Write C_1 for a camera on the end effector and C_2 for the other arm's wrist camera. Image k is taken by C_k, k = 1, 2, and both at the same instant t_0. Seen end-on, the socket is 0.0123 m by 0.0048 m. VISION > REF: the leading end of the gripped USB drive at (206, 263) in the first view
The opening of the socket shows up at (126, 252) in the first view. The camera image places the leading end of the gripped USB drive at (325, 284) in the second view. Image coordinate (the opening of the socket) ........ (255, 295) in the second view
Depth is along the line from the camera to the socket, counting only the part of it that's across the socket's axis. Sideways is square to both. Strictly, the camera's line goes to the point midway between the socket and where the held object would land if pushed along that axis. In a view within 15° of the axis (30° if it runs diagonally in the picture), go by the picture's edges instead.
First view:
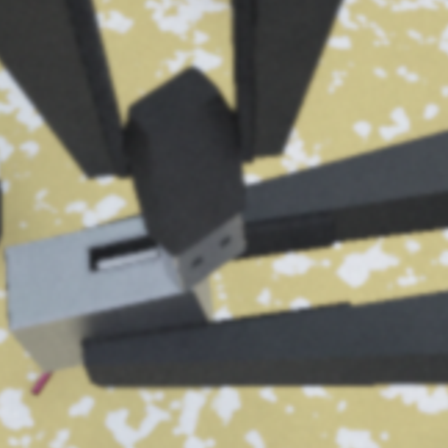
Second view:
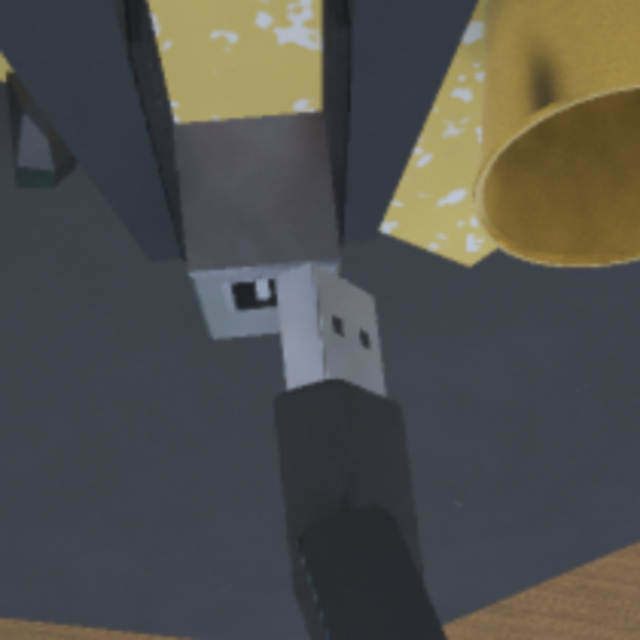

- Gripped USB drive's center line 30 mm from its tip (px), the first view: (180, 135)
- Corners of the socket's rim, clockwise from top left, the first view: (87, 247), (162, 230), (165, 256), (89, 273)
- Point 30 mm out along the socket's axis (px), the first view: (57, 133)
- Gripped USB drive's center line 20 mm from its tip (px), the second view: (348, 479)
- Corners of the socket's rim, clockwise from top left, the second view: (229, 283), (275, 278), (278, 306), (236, 310)
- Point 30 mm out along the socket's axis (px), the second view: (284, 568)
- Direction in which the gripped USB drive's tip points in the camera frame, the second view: [-0.12, -0.97, 0.20]
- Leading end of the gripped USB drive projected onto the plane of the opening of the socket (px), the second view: (322, 256)
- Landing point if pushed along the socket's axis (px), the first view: (210, 272)
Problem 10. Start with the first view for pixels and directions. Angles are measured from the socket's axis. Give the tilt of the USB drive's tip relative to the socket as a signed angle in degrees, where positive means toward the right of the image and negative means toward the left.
-7°
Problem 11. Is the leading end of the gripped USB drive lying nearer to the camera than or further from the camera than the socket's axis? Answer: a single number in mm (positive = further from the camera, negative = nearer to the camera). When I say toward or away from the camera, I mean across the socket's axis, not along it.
-10.7
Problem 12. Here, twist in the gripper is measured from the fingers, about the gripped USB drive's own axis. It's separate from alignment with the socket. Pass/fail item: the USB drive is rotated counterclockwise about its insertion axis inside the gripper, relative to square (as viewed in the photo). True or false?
True
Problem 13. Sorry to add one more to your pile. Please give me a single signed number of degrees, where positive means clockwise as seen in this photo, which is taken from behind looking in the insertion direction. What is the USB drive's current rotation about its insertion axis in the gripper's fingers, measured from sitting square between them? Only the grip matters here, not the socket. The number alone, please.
-31
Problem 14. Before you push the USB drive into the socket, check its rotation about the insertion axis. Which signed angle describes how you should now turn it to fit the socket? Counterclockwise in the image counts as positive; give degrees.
-31°
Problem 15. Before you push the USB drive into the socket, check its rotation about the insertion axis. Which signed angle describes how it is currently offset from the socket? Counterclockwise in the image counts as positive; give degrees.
+31°
